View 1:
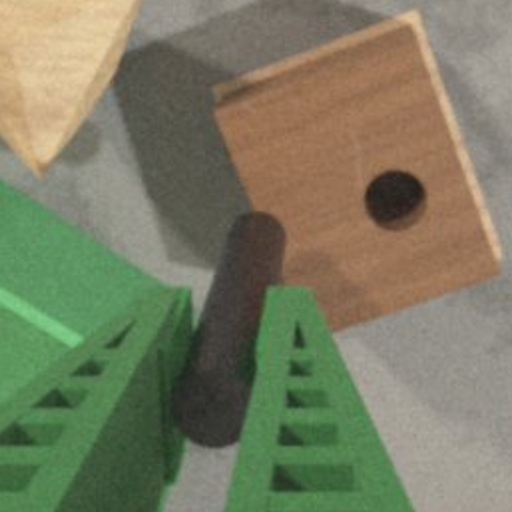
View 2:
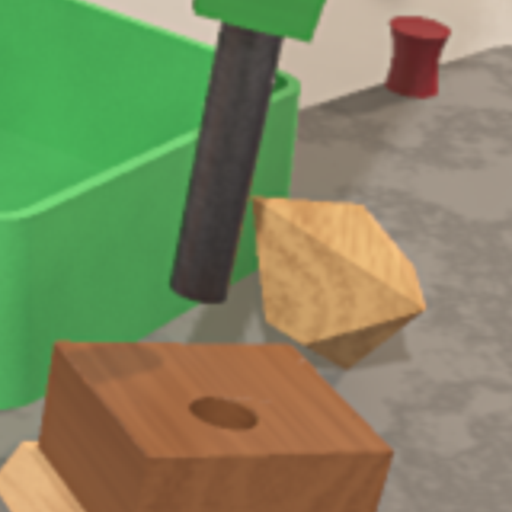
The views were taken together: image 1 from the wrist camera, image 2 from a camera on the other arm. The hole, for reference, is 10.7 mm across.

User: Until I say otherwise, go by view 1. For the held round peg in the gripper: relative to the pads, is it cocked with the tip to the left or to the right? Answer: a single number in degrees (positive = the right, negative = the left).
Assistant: 0

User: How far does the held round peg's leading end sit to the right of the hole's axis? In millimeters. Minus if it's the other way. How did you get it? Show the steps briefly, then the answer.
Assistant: Tip at (257, 239), hole at (395, 201)
Gap along the axis ≈ 9.3 mm
Pushed straight in, it lands at (261, 223)
Its miss has a component of 132.0 px to the left
Scale that way ≈ 5.89 px/mm
Offset = 132.0 / 5.89 = 22.4 mm
So: -22.4

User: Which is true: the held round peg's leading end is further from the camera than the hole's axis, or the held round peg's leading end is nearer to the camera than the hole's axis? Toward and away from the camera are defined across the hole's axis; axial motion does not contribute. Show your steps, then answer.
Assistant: View 1: tip at (257, 239), hole at (395, 201)
View 2: tip at (198, 291), hole at (223, 412)
Let g be the gap along the axis, d the offset away from view 1's camera, and s the offset to the right in view 1
s ≈ -22.4 mm
In view 1 it looks 2.8 mm out along the axis: 0.26 g + 0.94 d + 0.21 s = 2.8
In view 2 it looks 17.6 mm out along the axis: 0.9 g - 0.06 d - 0.43 s = 17.6
Solving: g = 9.2 mm, d = 5.4 mm
So: Further

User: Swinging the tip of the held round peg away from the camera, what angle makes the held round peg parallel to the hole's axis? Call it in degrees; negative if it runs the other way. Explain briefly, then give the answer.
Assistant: Tip at (257, 239)
50 mm back along its center line: (227, 357)
If it were straight, that would be at (227, 357)
The difference has a component of 0.0 px nearer to the camera
At about 7.57 px/mm, that's 0.0 / 7.57 = 0.0 mm
Its tail end leans asin(0.0 / 50) = 0° that way
So: 0
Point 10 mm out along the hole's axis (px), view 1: (397, 217)
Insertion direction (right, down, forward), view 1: [0.00, -0.31, 0.95]
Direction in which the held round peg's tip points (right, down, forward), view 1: [0.00, -0.31, 0.95]
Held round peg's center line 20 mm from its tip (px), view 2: (223, 169)
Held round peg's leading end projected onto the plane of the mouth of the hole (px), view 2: (187, 343)
